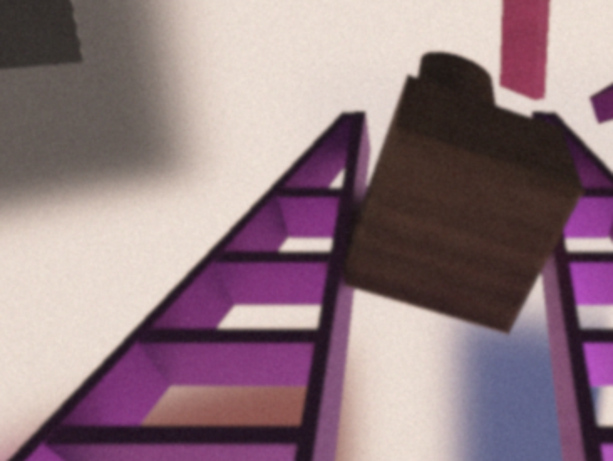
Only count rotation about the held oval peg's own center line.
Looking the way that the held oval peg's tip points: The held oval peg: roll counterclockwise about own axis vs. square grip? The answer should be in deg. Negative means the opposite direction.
-20.1
